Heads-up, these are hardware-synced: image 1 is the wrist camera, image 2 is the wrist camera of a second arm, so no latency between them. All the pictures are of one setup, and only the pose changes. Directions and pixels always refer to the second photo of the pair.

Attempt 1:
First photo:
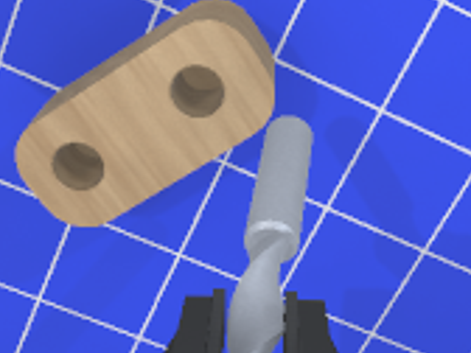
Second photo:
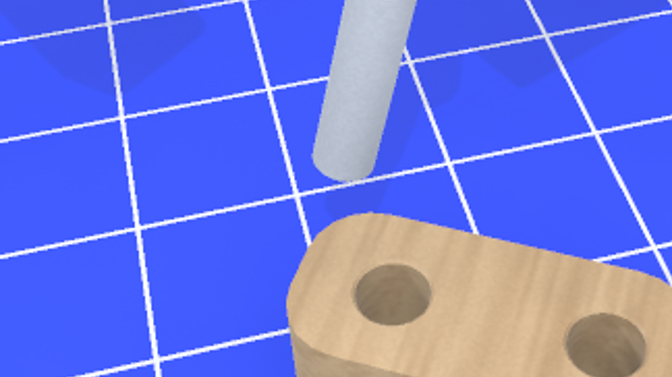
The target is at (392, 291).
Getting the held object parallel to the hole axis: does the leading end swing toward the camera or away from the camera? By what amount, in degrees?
2° away

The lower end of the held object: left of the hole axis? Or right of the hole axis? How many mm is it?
6.9 mm left

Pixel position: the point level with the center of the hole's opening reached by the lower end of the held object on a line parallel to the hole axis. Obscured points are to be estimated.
(345, 196)

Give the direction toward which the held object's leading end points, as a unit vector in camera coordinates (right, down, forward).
[-0.20, 0.74, 0.64]

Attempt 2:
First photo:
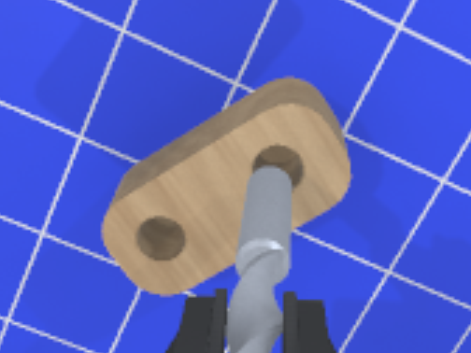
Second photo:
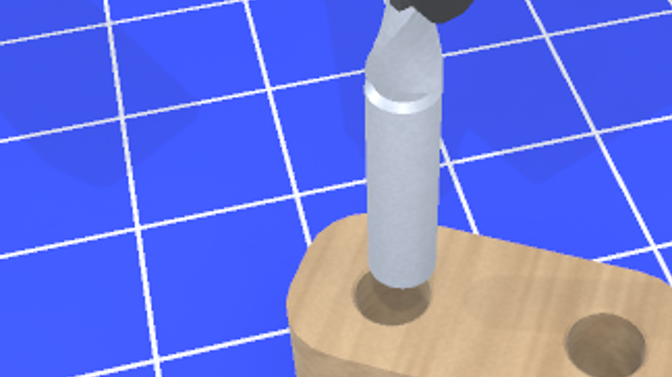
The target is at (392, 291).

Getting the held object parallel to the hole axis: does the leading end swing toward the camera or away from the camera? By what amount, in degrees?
1° toward

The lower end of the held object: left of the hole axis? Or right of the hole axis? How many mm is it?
1.7 mm right

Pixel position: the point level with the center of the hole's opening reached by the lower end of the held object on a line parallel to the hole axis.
(403, 297)

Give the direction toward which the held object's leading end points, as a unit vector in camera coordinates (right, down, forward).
[-0.01, 0.71, 0.70]

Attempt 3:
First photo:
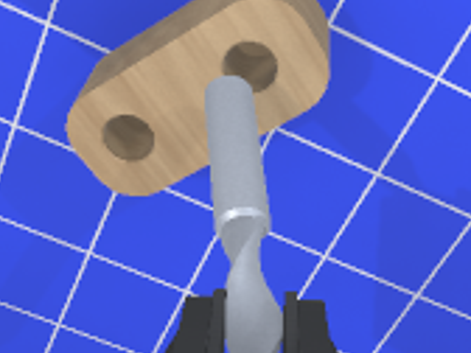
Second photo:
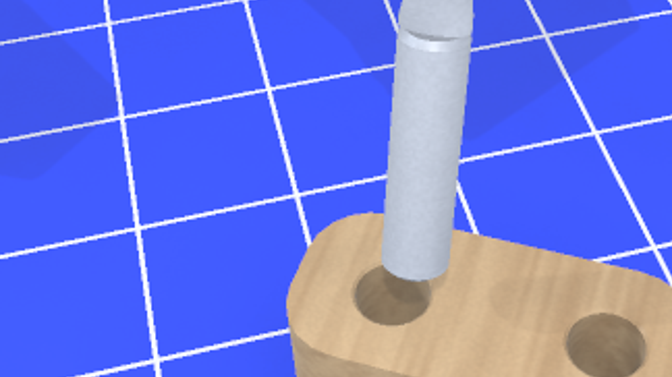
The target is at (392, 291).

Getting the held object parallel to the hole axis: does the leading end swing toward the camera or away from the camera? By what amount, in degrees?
16° away

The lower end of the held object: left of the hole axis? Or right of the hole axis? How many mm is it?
3.6 mm right

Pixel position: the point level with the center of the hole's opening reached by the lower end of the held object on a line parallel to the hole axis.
(415, 302)

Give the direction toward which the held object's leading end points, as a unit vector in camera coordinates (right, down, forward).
[-0.07, 0.89, 0.46]

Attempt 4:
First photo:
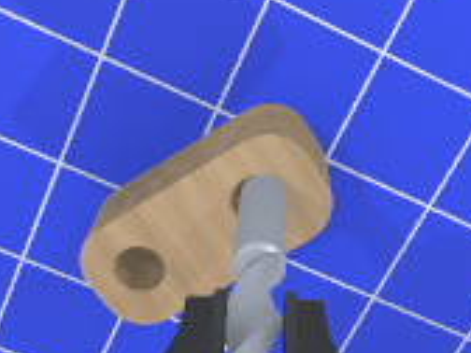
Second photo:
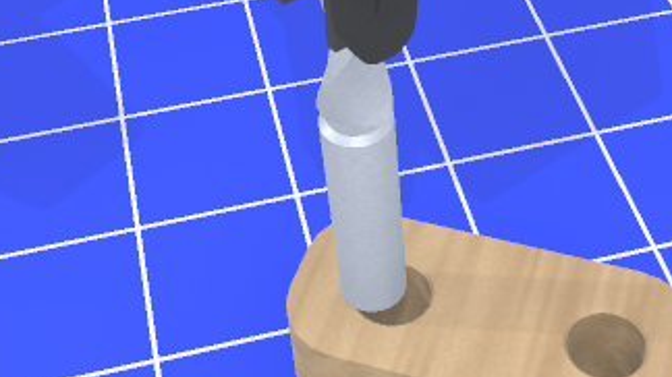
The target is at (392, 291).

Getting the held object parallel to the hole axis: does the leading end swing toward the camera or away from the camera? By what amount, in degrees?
1° toward

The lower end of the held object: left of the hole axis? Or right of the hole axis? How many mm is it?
3.0 mm left

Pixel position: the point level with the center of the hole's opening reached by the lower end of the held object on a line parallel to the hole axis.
(374, 295)

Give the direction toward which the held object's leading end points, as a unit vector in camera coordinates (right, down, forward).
[0.04, 0.71, 0.71]

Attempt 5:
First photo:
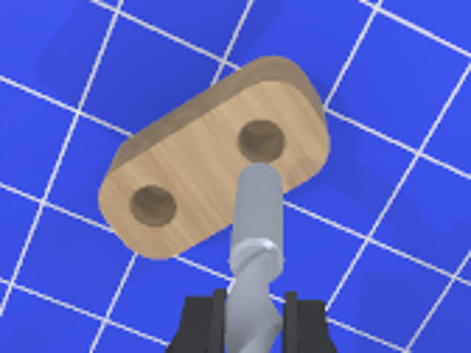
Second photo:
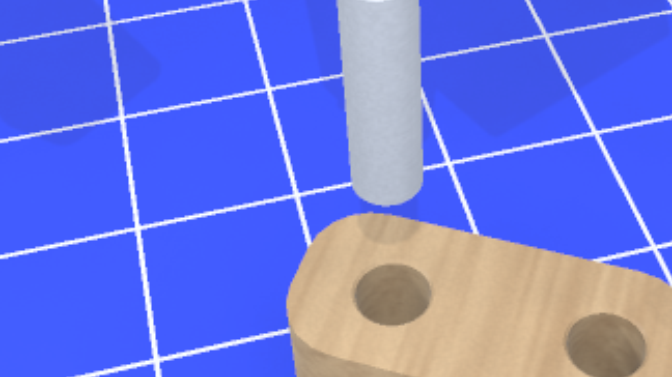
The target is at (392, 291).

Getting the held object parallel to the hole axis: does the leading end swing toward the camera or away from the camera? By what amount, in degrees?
0°

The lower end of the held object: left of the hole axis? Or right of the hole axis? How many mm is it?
0.0 mm

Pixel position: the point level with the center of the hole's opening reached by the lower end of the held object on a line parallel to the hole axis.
(392, 291)

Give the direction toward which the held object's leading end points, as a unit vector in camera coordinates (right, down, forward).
[0.02, 0.72, 0.69]

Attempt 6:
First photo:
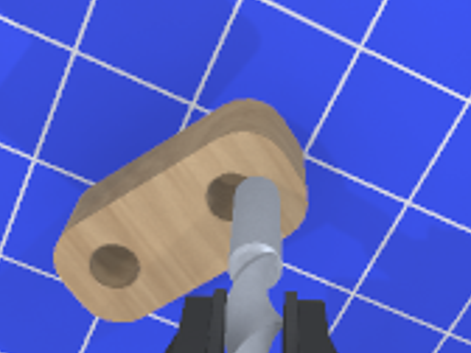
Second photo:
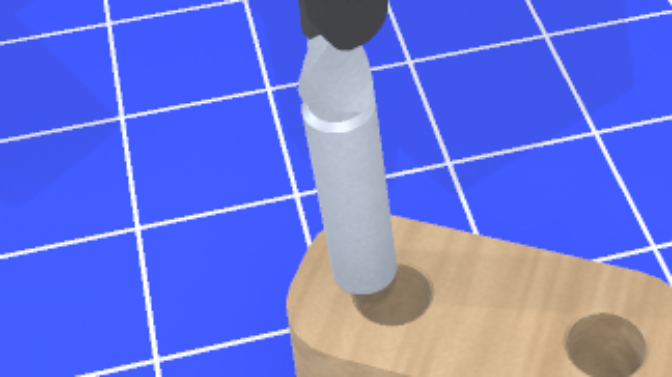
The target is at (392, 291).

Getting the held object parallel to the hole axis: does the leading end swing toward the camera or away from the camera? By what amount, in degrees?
1° toward

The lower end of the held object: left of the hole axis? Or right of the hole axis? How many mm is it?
4.3 mm left

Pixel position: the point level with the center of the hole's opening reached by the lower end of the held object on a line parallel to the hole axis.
(365, 273)

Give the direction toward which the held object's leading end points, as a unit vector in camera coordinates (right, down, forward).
[0.07, 0.70, 0.71]
